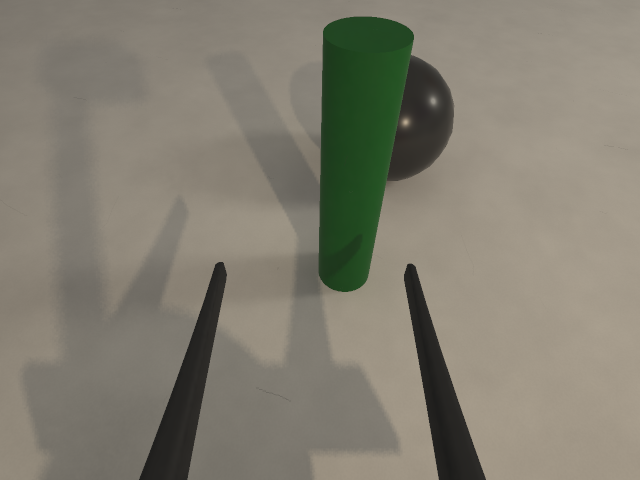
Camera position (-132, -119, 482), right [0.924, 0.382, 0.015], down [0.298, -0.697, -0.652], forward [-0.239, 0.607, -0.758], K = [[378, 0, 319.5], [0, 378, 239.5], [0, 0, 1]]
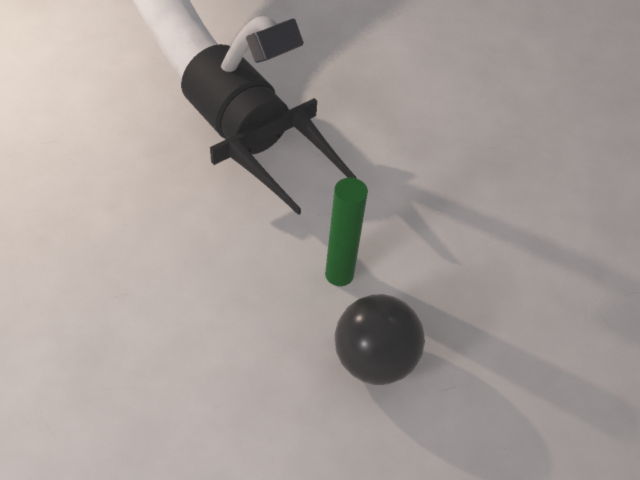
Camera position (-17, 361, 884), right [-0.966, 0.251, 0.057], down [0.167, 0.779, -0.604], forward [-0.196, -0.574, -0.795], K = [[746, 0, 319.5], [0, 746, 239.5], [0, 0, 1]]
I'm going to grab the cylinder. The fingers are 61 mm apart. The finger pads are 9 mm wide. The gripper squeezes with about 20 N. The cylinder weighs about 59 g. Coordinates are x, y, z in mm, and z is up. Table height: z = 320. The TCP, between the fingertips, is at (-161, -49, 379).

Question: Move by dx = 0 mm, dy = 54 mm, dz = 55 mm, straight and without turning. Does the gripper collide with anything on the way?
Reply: No
